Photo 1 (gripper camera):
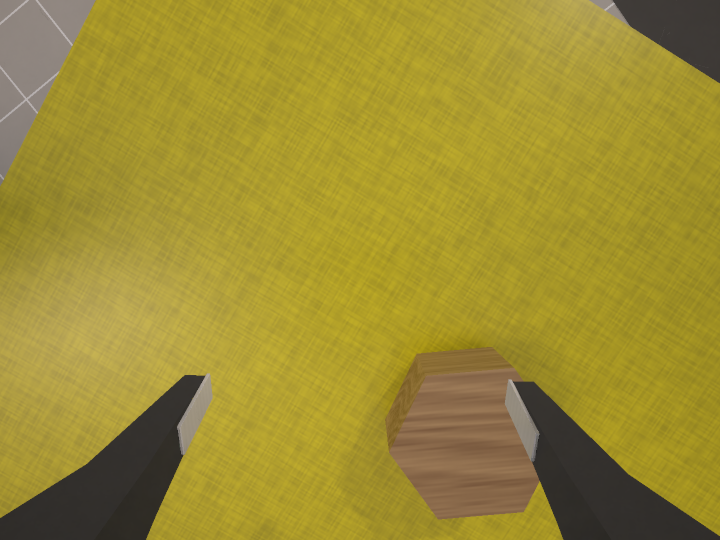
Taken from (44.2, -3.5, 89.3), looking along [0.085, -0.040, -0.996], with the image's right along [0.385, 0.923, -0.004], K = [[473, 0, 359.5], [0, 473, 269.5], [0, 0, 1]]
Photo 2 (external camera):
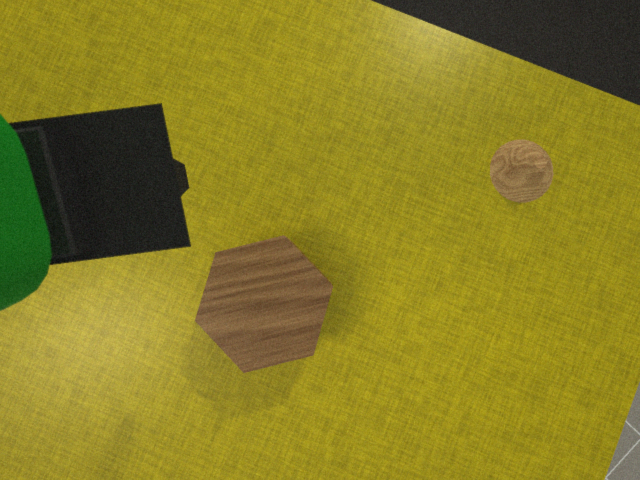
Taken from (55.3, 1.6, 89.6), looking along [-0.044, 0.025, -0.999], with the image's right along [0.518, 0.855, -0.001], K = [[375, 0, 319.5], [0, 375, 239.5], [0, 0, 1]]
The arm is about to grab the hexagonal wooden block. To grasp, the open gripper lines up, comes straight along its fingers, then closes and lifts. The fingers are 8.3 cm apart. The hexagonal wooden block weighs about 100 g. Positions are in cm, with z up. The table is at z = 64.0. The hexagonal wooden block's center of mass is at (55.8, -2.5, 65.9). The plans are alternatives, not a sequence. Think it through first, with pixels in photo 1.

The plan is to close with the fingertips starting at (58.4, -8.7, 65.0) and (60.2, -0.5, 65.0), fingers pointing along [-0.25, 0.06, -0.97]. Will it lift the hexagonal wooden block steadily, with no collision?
Open fingertips: (374, 504) and (526, 479)
Their height above the table: 1.0 cm
Way in: clear.
The fingers overlap it by 0.9 cm from their tips.
They only catch its edge, so the first finger pushes it aside.
Answer: No

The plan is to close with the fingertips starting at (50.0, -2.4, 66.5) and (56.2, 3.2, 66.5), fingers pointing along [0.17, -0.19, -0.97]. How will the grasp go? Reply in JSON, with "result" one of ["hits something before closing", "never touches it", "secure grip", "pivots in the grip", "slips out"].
Open fingertips: (428, 326) and (578, 397)
Their height above the table: 2.5 cm
Way in: clear.
The fingers overlap it by 1.3 cm from their tips.
They meet a corner or a slope.
That's too steep for friction to hold.
Answer: {"result": "slips out"}
